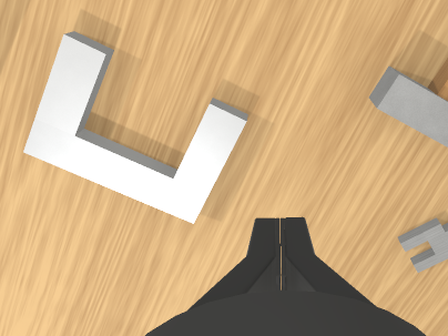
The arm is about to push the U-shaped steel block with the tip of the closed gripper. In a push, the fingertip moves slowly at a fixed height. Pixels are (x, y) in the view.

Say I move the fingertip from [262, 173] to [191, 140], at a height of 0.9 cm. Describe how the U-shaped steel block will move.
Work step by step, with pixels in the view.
In the view, it goes mostly left.
The center of mass is at [132, 143].
The push's line passes above the center of mass.
Pushing left, above the center of mass, turns it counterclockwise.
Answer: It slides, and turns counterclockwise by about 10° (seen from above).
